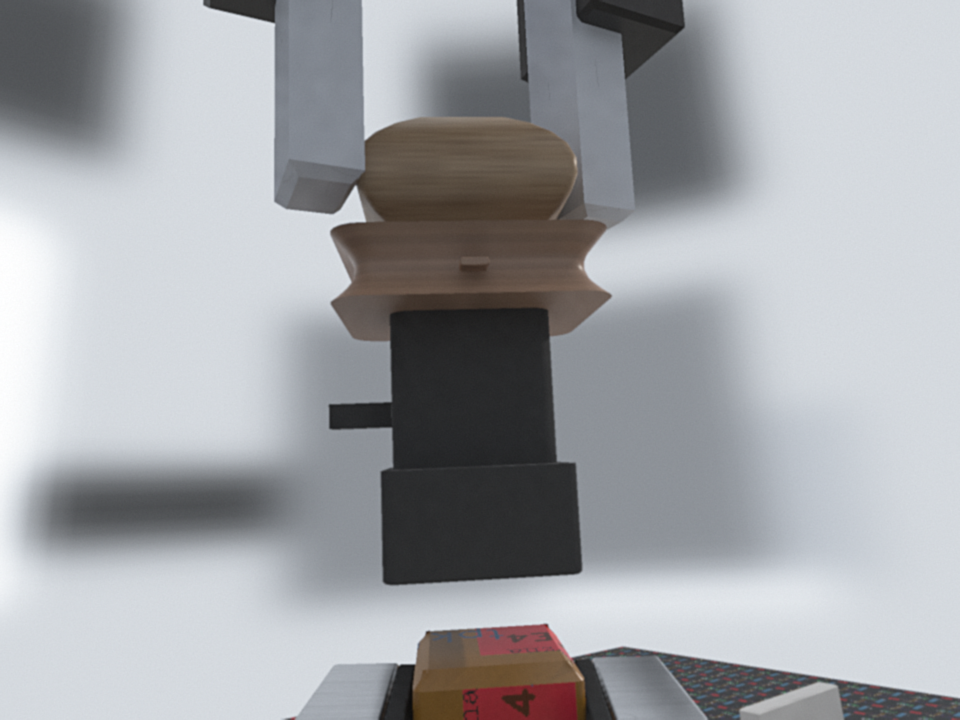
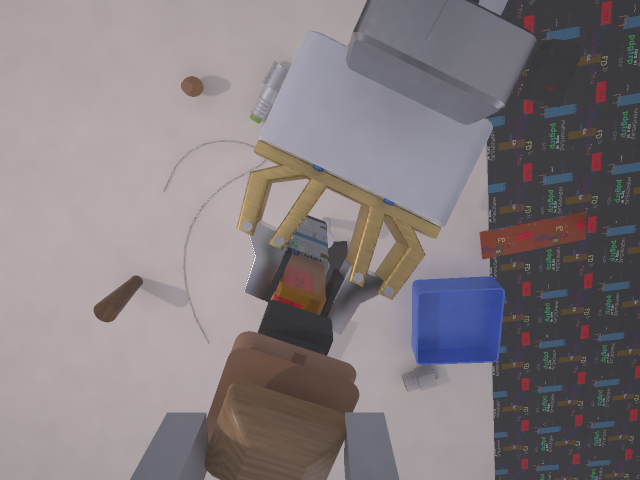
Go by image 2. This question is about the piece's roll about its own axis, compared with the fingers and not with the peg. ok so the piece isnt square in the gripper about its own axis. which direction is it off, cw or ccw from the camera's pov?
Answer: cw
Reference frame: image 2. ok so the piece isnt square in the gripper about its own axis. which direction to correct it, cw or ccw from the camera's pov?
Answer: ccw
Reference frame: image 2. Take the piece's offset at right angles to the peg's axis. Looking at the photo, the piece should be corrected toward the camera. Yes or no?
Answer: Yes
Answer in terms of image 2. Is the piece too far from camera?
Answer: Yes
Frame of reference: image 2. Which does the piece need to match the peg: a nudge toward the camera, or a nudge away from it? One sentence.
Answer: It needs a nudge toward the camera.
